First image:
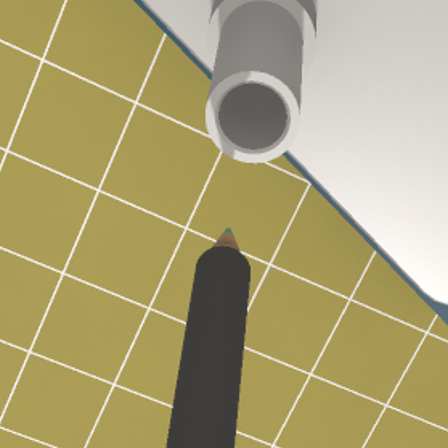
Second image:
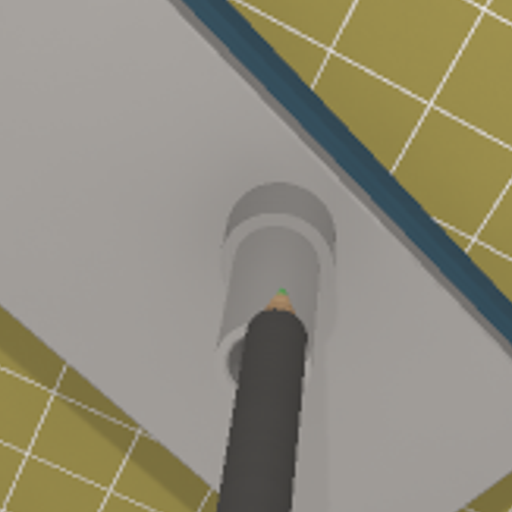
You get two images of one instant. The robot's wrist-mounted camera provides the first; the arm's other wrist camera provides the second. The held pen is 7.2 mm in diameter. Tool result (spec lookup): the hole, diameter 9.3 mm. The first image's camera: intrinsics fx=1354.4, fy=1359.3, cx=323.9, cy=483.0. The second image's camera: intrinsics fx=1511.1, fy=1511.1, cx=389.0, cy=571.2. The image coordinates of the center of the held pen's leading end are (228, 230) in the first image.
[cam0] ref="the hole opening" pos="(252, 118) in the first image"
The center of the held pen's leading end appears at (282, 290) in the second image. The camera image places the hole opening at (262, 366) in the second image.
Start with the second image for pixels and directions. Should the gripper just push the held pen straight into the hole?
Not yet. Shift the held pen 1.2 mm left and 14.0 mm farther from the camera. Then guide it straight in.
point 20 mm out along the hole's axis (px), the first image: (245, 179)
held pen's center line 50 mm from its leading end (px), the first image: (201, 435)
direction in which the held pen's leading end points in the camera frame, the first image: [0.00, -0.59, 0.81]
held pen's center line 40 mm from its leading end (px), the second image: (260, 464)
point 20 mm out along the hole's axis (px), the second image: (251, 446)
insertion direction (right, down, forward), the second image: [0.00, -0.59, 0.81]
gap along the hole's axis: 5.7 mm
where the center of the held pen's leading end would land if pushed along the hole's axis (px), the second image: (285, 270)
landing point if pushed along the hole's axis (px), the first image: (230, 212)
